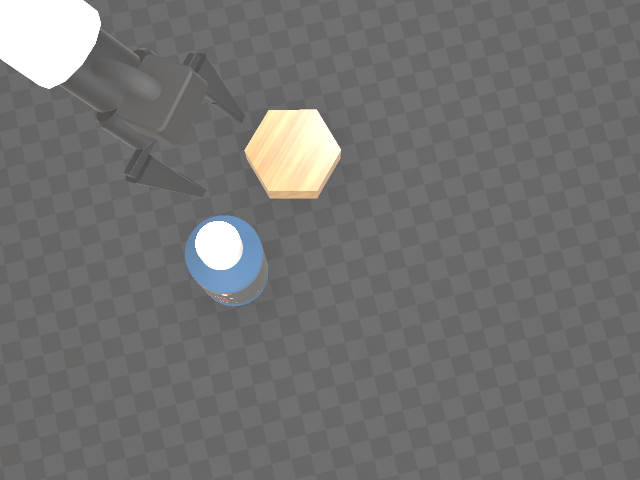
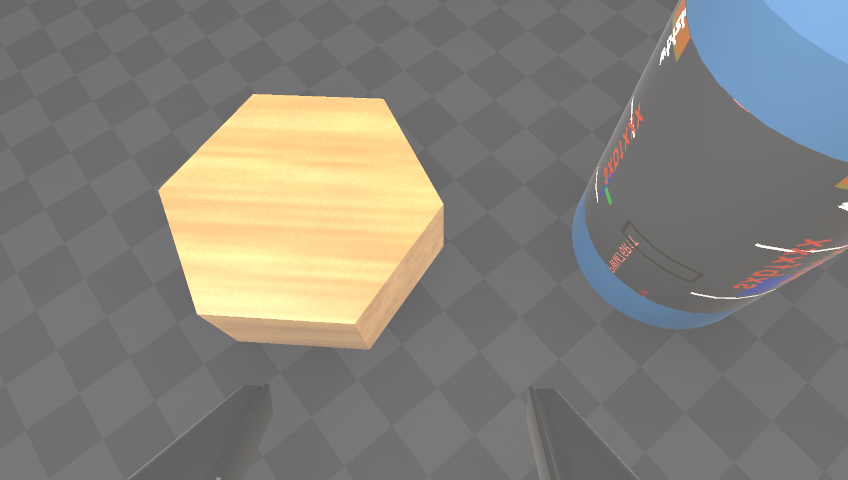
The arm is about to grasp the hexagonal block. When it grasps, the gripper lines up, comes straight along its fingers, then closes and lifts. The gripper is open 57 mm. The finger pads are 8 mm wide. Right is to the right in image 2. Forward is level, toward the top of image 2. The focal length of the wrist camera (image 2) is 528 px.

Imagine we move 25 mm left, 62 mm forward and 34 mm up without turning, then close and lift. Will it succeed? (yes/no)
no

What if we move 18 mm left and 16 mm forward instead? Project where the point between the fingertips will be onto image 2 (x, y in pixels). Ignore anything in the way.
[325, 328]

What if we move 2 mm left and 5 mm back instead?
[390, 425]

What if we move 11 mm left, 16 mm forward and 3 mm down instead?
[355, 335]
